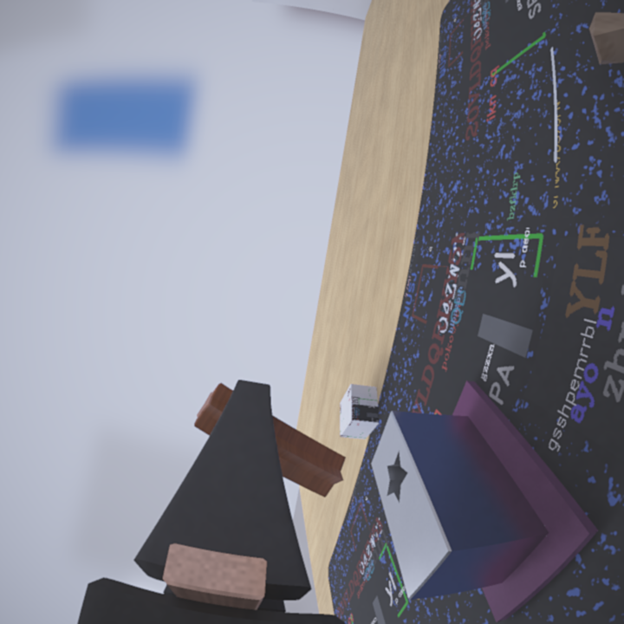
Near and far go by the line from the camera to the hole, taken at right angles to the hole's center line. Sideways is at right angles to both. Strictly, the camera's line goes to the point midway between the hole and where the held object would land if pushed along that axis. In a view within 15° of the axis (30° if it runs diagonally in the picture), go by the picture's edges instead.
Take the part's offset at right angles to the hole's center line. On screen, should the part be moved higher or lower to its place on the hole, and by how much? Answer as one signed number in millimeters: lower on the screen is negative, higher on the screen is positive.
+0.8 mm
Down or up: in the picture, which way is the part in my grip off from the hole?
down
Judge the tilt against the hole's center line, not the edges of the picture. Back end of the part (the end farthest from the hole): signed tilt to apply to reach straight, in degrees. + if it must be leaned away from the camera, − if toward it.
18°
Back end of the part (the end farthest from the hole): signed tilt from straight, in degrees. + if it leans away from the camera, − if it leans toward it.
-18°
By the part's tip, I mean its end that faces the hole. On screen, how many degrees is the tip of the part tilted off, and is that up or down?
20°, down
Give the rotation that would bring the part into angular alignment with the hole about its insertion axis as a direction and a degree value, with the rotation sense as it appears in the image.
anticlockwise 14 deg
